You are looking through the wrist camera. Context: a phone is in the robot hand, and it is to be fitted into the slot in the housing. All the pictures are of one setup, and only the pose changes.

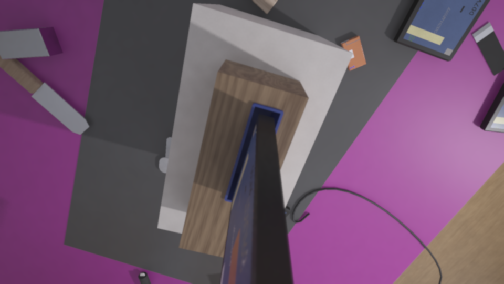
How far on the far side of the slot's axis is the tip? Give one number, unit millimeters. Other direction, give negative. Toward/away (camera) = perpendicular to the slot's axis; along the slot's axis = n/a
0.0
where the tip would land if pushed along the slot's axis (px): (251, 160)

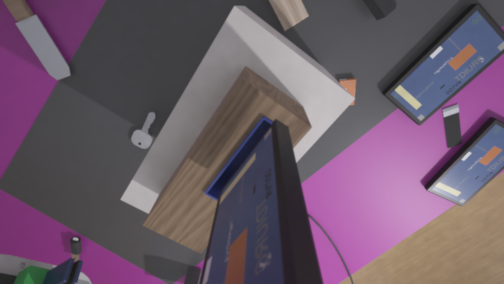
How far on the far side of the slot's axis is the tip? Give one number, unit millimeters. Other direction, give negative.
-8.6
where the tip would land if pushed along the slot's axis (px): (252, 153)

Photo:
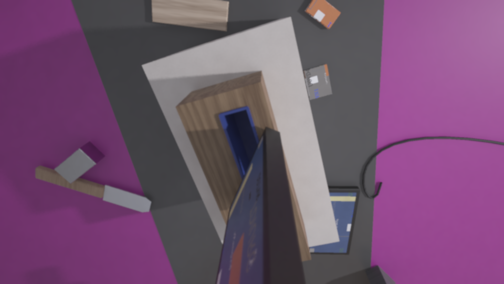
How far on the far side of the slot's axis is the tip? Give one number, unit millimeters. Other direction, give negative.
+4.8
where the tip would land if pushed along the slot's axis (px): (253, 170)

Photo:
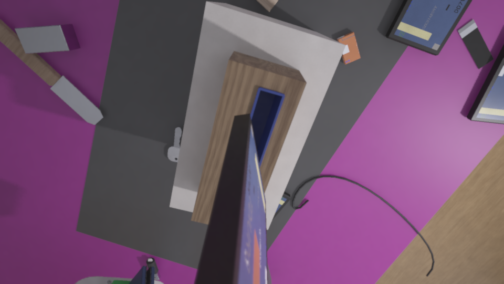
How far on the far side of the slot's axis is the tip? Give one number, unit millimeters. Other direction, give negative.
+1.4
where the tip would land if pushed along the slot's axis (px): (252, 140)

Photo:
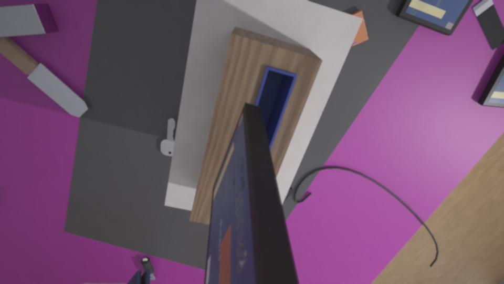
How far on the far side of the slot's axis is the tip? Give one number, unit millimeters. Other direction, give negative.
+9.5
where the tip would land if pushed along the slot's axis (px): (235, 141)

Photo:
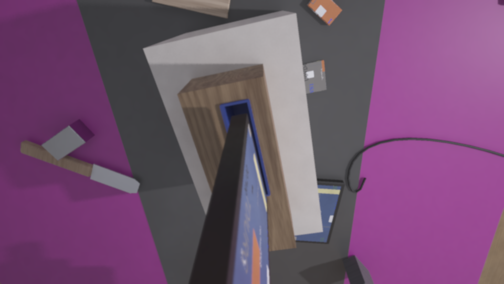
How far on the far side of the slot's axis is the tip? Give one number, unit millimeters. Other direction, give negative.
-0.7
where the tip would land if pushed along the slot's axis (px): (251, 153)

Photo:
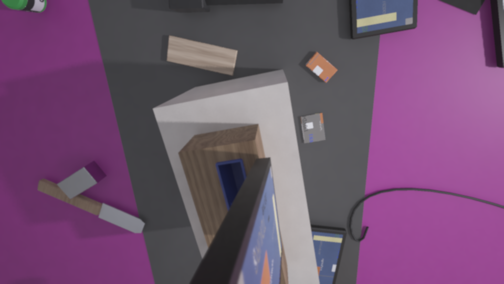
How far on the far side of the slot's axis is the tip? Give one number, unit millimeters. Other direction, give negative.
-10.2
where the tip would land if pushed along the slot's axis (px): (270, 198)

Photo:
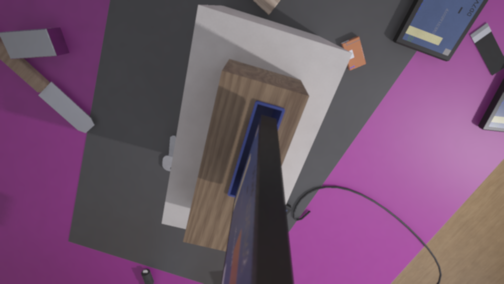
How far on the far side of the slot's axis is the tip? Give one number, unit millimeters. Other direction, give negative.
-0.3
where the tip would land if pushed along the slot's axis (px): (253, 155)
